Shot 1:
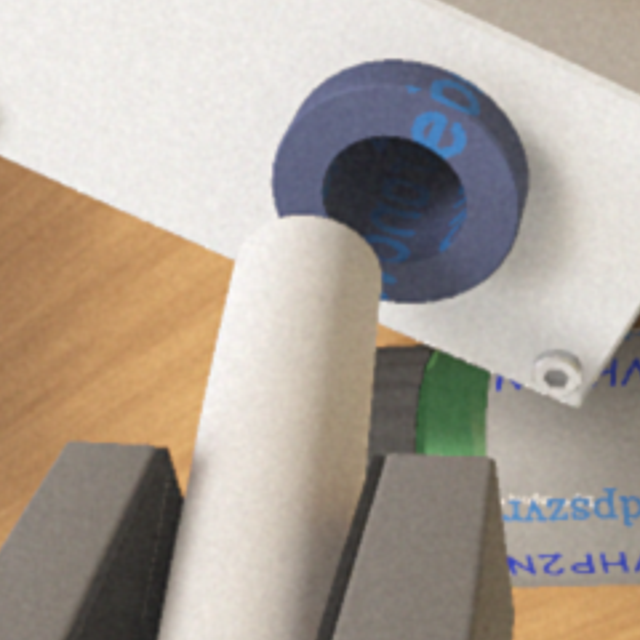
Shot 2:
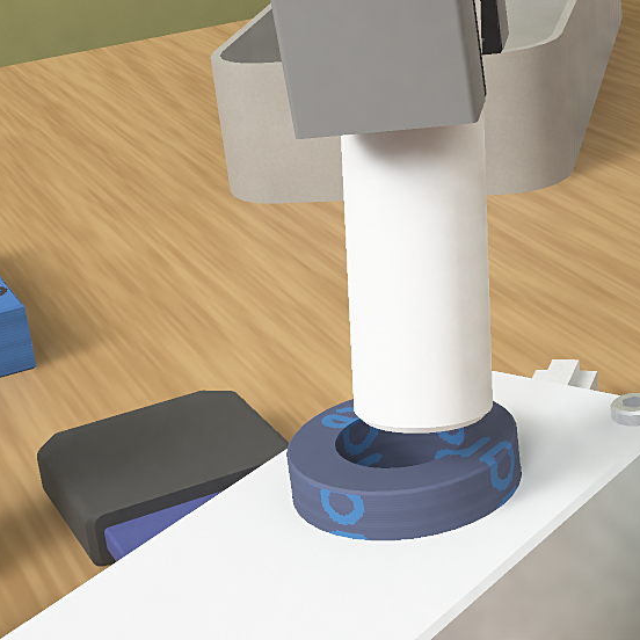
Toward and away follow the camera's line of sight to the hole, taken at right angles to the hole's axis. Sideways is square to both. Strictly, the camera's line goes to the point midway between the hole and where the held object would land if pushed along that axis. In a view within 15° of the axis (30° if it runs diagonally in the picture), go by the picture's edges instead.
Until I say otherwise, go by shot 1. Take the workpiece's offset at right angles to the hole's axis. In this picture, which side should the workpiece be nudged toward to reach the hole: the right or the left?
It should be nudged toward the right.
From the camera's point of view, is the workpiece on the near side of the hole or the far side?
The far side.
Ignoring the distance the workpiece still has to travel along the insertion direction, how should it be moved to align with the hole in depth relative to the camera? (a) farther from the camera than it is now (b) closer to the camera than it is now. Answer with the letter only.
b
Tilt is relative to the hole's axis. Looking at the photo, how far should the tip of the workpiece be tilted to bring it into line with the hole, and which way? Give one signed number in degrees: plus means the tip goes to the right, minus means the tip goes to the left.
8.8°
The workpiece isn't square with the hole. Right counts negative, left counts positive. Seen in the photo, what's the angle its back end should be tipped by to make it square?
8.8°
